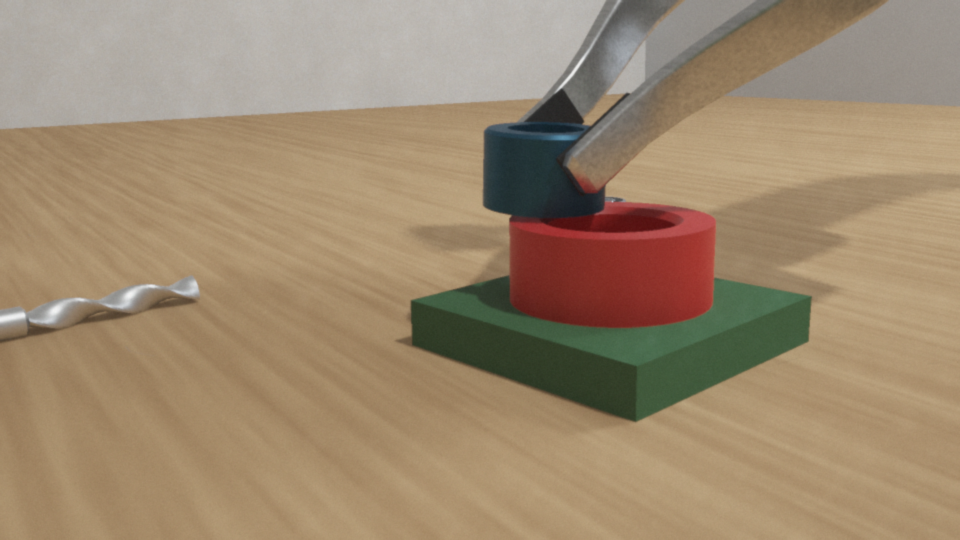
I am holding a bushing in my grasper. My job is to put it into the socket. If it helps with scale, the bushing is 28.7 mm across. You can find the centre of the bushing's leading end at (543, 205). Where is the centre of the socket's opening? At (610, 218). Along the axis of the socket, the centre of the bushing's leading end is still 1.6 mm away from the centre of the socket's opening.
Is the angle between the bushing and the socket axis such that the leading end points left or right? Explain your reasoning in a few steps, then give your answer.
Leading end at (543, 205)
10 mm back along its center line: (544, 163)
If it were straight, that would be at (543, 163)
The difference has a component of 1.6 px right
At about 4.3 px/mm, that's 1.6 / 4.3 = 0.4 mm
Its rear end leans asin(0.4 / 10) = 2° that way, so its leading end points left
Answer: Left
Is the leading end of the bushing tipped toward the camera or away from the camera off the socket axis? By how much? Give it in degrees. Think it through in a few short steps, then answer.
If it were straight, the bushing would be seen about 80° from end-on
It's seen about 79° from end-on
Its rear end leans 80 - 79 = 1° toward the camera, so its leading end points away from the camera
Answer: Away, 1°
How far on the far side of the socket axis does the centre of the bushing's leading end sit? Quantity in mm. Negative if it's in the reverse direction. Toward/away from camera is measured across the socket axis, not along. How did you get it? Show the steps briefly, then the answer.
Leading end at (543, 205), socket at (610, 218)
Gap along the axis ≈ 1.6 mm
Pushed straight in, it lands at (543, 212)
Its miss has a component of 6.6 px away from the camera
Scale that way ≈ 0.78 px/mm
Offset = 6.6 / 0.78 = 8.5 mm
Answer: 8.5
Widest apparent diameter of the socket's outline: 130 px
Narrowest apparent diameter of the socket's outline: 24 px
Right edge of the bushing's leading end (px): (604, 207)
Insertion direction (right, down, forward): [0.02, 0.97, 0.24]
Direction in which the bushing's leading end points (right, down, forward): [-0.02, 0.96, 0.26]
